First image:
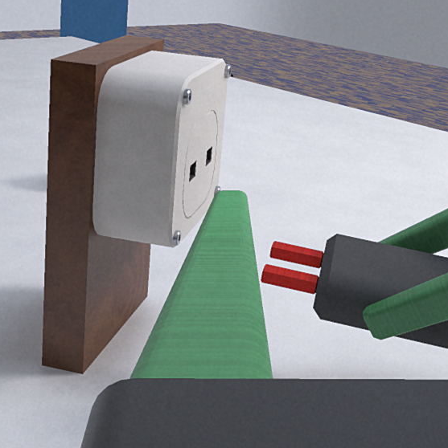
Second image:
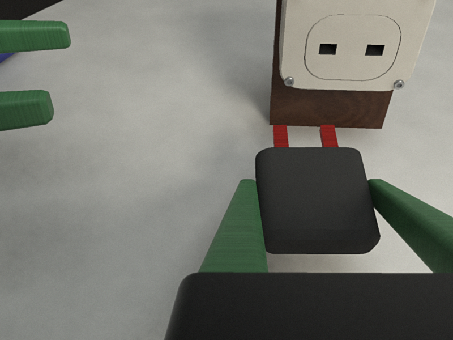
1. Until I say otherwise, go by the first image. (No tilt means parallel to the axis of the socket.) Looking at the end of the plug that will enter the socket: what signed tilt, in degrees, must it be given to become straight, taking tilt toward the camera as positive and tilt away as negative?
-4.8°
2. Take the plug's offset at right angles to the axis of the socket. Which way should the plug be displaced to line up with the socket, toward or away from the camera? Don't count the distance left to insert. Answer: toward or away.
away
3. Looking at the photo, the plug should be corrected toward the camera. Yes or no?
No
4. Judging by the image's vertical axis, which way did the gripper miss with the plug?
Down
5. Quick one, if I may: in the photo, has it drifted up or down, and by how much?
Down, 29.2 mm
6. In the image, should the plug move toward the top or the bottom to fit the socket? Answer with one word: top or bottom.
top
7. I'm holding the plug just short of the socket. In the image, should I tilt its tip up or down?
Down
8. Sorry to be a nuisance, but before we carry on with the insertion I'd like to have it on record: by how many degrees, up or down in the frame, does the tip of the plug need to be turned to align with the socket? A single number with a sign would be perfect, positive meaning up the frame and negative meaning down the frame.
-3.1°
